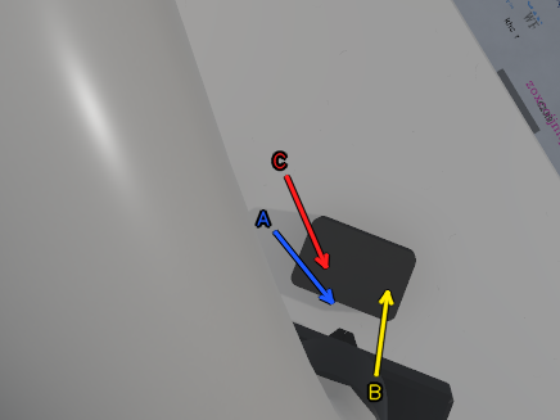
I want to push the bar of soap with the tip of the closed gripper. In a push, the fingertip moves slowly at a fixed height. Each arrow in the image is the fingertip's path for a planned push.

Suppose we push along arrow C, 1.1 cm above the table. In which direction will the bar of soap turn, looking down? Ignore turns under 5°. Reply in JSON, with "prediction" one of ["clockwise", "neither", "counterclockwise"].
{"prediction": "counterclockwise"}
